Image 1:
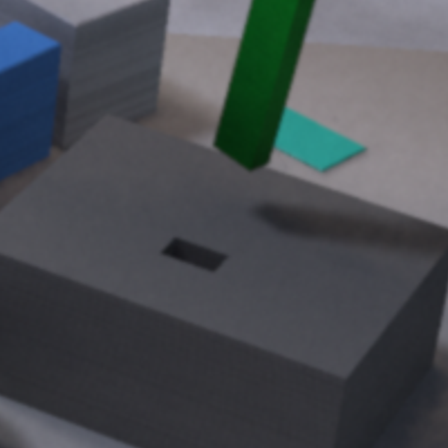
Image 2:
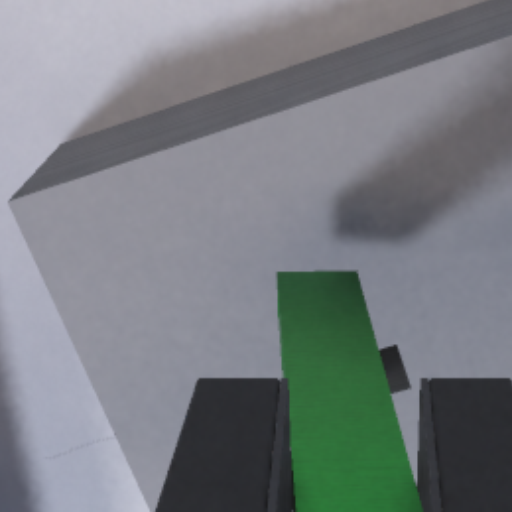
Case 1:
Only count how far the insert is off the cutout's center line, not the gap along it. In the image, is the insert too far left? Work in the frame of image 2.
Yes

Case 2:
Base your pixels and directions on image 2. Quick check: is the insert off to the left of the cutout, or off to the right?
It's off to the left.

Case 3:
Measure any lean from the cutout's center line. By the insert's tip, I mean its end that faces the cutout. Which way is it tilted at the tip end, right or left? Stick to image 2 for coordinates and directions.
left

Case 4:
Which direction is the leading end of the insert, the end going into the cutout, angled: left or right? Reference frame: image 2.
left

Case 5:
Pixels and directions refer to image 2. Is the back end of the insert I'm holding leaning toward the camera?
Yes.

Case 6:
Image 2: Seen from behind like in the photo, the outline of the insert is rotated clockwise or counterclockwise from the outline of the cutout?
clockwise

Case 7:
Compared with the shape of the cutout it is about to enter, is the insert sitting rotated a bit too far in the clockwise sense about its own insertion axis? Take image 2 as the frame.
Yes

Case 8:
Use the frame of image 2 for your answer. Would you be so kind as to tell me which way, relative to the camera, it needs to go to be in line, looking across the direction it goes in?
Away from the camera

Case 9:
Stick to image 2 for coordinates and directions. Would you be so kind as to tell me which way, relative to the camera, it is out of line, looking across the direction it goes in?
Toward the camera

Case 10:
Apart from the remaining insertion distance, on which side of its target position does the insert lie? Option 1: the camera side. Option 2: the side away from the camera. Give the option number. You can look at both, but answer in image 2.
1
